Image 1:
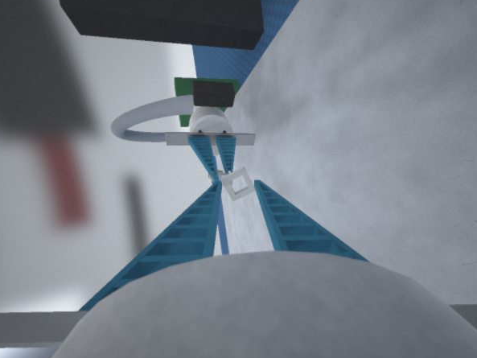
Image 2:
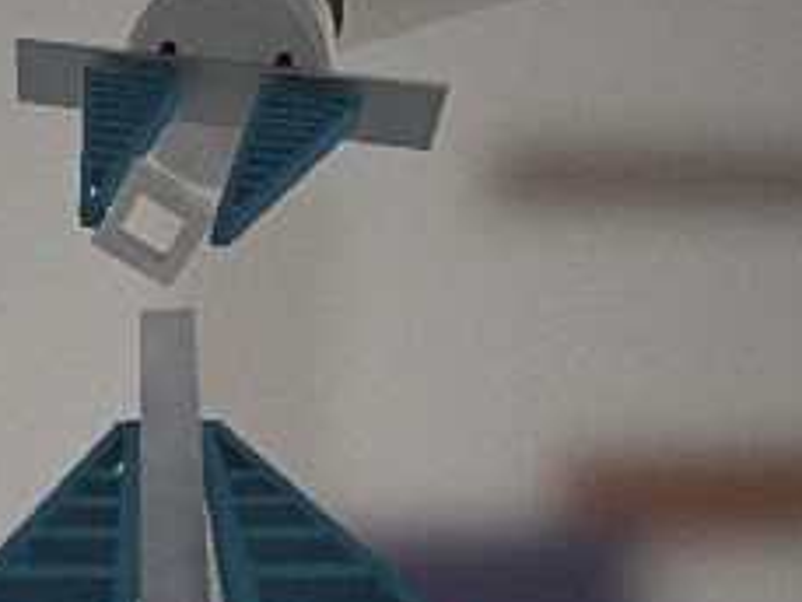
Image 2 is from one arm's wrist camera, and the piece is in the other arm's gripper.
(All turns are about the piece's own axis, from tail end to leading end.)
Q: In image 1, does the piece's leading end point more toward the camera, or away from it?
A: away
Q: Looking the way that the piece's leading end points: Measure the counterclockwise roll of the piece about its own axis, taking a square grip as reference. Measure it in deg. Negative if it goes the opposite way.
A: +26
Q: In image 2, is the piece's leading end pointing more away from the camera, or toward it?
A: toward
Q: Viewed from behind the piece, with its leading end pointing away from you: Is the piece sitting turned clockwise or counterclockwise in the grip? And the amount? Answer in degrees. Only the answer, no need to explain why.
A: counterclockwise, 26°
